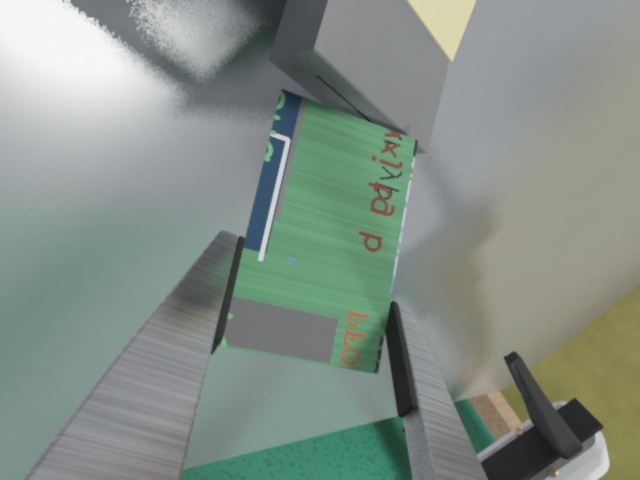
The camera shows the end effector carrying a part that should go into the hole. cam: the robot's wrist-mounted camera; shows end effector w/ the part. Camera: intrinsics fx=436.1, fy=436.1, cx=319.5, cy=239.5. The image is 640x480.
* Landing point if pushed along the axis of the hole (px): [354, 108]
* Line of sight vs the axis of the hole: 66°
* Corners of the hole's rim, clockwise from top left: [317, 77], [319, 76], [400, 146], [398, 146]

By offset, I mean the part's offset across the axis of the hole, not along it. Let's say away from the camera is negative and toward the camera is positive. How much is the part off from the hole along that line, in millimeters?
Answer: +3.7 mm

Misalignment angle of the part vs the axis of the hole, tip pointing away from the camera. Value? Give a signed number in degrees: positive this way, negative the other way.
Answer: 3

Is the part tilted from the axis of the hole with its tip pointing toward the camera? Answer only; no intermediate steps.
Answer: No
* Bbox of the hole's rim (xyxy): [317, 76, 400, 146]
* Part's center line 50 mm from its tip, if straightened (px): [316, 251]
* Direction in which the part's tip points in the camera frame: [0.20, -0.96, 0.19]

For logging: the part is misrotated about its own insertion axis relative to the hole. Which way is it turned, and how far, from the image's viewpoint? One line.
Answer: counterclockwise 29 degrees

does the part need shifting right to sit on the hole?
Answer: yes
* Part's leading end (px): [353, 116]
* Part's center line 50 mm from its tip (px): [325, 251]

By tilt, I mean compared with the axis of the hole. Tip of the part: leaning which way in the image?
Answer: Left

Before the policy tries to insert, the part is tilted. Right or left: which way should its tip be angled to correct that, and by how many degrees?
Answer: Right, 3 degrees
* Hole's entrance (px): [363, 115]
